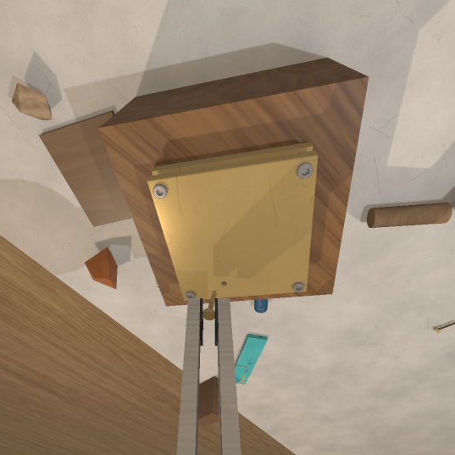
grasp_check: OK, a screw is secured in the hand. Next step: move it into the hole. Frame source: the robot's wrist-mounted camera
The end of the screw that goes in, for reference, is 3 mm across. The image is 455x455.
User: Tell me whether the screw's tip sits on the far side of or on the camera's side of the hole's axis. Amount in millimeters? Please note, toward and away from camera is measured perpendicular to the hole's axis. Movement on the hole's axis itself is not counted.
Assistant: Camera's side, 2 mm
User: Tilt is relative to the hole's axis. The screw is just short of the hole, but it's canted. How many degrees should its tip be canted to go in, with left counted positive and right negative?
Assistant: +7.7°
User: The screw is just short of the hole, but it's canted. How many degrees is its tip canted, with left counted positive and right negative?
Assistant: -7.7°
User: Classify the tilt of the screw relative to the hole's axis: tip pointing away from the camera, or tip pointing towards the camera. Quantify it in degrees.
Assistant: Towards, 0.5°
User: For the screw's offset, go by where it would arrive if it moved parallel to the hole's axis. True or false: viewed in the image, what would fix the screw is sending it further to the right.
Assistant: True
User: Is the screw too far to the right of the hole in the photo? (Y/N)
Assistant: N
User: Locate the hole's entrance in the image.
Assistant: [224, 284]
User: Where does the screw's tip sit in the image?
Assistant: [215, 291]
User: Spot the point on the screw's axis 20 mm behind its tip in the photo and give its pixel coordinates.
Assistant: [208, 316]
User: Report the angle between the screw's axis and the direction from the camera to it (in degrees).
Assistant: 44.3°
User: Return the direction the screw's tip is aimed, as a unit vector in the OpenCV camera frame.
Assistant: [0.20, -0.69, 0.70]
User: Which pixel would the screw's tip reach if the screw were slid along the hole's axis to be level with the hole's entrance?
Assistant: [215, 281]
